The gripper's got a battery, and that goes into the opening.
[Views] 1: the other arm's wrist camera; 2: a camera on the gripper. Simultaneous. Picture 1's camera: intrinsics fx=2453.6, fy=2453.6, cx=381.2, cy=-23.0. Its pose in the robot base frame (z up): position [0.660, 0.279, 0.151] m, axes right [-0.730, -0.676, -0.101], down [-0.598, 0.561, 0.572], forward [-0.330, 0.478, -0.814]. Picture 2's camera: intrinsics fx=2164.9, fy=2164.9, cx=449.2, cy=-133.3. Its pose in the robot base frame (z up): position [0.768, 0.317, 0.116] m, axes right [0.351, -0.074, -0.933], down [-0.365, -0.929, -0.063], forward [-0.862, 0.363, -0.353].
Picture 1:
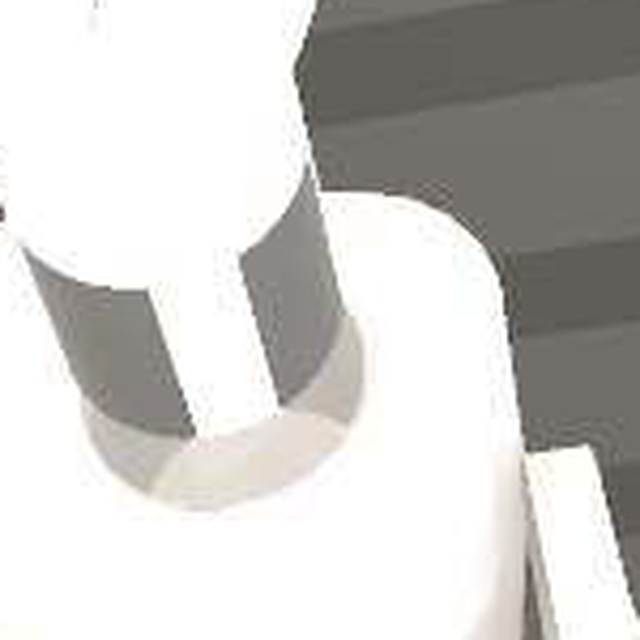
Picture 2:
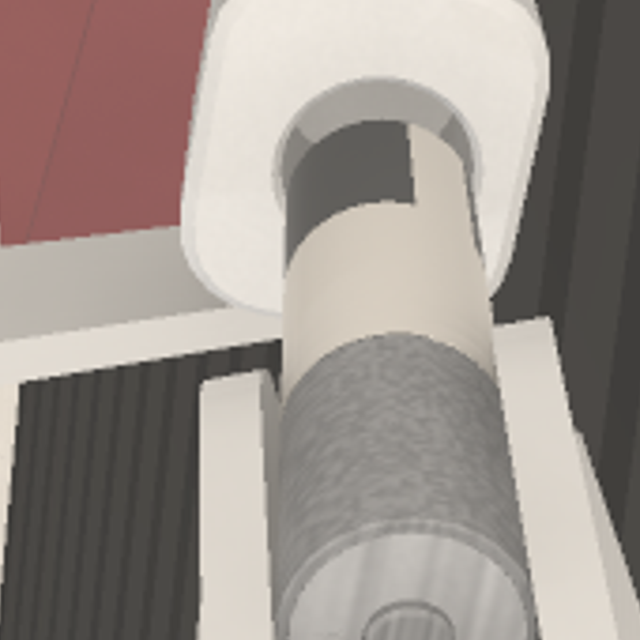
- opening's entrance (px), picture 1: (219, 368)
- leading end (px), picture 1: (203, 317)
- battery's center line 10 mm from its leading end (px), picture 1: (167, 202)
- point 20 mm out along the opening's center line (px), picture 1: (146, 138)
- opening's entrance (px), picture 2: (377, 173)
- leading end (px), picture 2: (379, 203)
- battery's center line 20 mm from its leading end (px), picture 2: (388, 342)
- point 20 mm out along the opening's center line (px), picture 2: (386, 304)
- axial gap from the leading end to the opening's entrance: 4.9 mm
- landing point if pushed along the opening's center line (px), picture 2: (377, 173)
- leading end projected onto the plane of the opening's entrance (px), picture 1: (219, 368)

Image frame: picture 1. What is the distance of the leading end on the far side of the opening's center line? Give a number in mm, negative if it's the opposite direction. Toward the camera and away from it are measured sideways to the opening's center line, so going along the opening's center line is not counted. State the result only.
0.0
